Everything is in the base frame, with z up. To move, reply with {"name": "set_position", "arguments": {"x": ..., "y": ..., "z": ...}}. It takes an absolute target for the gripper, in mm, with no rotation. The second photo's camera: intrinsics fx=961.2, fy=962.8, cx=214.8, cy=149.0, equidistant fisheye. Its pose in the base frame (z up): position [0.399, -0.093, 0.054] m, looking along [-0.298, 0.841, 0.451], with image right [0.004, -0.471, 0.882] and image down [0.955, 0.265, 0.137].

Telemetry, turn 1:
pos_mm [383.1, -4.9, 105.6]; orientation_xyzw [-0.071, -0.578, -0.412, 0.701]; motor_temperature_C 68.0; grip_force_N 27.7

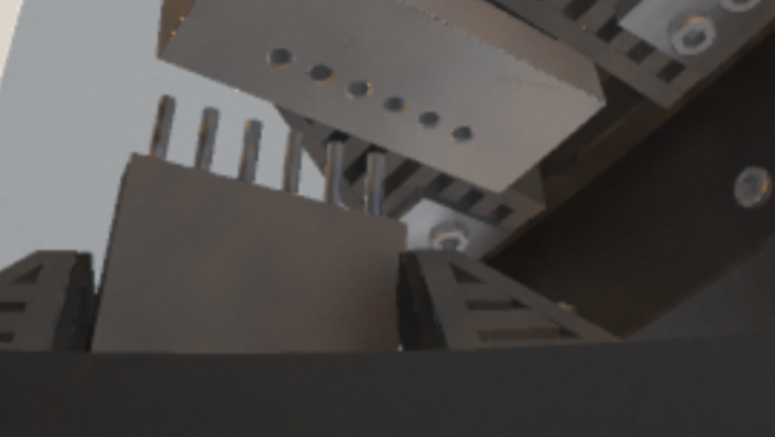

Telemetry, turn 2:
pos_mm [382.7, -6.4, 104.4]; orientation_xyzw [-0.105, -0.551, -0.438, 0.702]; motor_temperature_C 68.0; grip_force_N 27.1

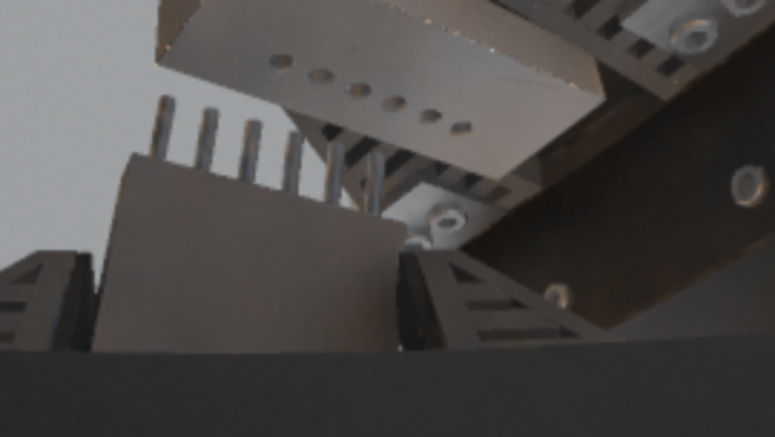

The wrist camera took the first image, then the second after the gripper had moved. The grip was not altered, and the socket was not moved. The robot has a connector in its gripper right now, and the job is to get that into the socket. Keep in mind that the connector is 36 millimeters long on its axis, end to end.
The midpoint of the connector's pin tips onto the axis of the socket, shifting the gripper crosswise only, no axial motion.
{"name": "set_position", "arguments": {"x": 382.0, "y": -14.6, "z": 113.0}}
